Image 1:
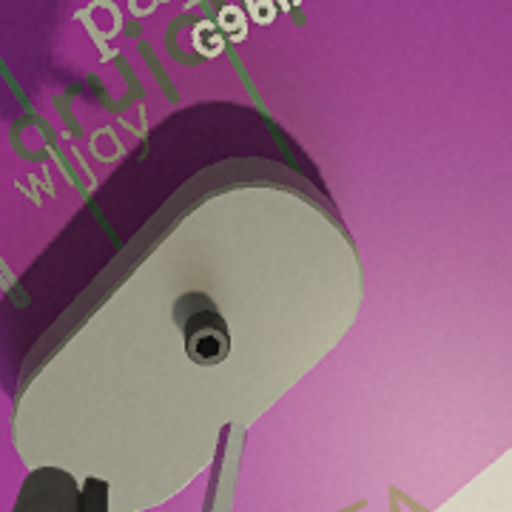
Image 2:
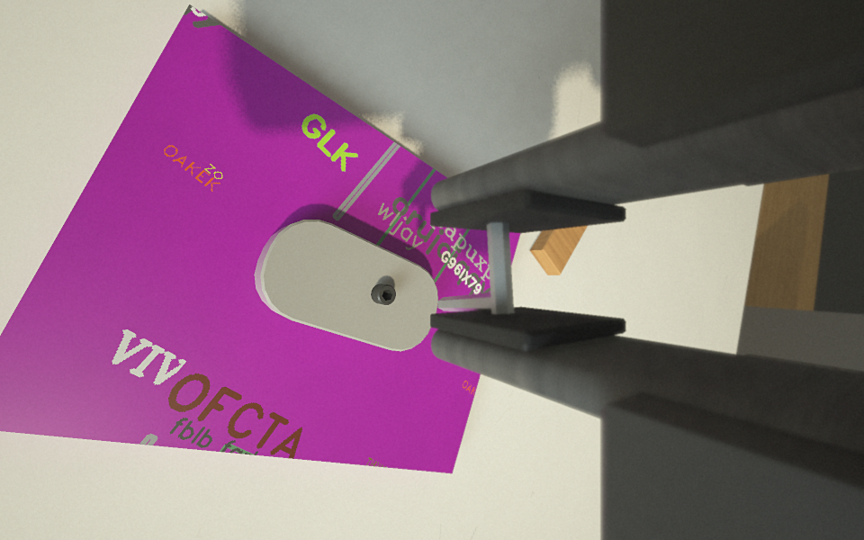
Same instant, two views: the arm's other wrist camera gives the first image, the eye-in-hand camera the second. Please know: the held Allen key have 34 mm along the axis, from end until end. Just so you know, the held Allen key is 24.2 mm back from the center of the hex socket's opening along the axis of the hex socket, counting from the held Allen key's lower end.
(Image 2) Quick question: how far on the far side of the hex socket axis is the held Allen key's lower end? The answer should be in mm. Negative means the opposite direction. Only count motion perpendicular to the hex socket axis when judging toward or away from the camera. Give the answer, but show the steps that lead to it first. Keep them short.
Image 2: tip at [443, 304], hex socket at [387, 294]
Image 1: tip at [234, 430], hex socket at [208, 346]
Let g be the gap along the axis, d the offset away from image 2's camera, and s the offset downward in image 2
s ≈ 0.3 mm
In image 2 it looks 12.8 mm out along the axis: 0.46 g + 0.89 d = 12.8
In image 1 it looks 9.2 mm out along the axis: 0.43 g - 0.7 d + 0.57 s = 9.2
Solving: g = 24.1 mm, d = 1.9 mm
Answer: 1.9

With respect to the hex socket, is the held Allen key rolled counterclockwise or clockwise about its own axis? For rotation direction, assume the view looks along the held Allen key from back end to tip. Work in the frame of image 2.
Counterclockwise

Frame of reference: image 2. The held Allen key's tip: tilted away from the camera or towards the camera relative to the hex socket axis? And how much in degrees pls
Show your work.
Tip at [443, 304]
30 mm back along its center line: [496, 302]
If it were straight, that would be at [554, 320]
The difference has a component of 48.9 px towards the camera
At about 4.47 px/mm, that's 48.9 / 4.47 = 10.9 mm
Its back end leans asin(10.9 / 30) = 21° that way, so its tip points away from the camera
Answer: Away, 21°

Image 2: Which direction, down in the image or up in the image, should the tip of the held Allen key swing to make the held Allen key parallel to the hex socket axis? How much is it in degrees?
Up, 3°
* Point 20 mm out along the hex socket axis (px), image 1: [219, 424]
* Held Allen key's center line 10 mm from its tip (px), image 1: [218, 501]
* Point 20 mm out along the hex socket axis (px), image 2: [426, 300]
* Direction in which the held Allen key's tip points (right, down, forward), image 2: [-0.23, 0.10, 0.97]
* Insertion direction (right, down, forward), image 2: [-0.56, -0.01, 0.83]
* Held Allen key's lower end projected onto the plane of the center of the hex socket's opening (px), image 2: [393, 296]
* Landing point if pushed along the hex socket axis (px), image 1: [218, 334]

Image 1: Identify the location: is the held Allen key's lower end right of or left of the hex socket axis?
Right
